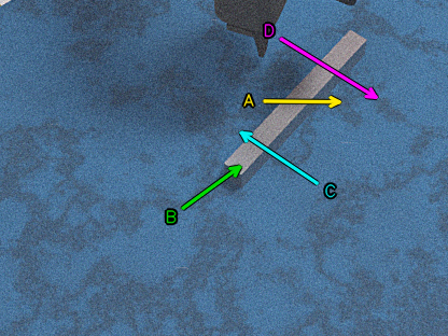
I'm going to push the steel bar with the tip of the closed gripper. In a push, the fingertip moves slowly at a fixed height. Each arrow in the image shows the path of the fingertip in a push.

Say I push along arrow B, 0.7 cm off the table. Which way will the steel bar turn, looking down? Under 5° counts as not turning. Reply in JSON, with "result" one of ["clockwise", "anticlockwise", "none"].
{"result": "none"}
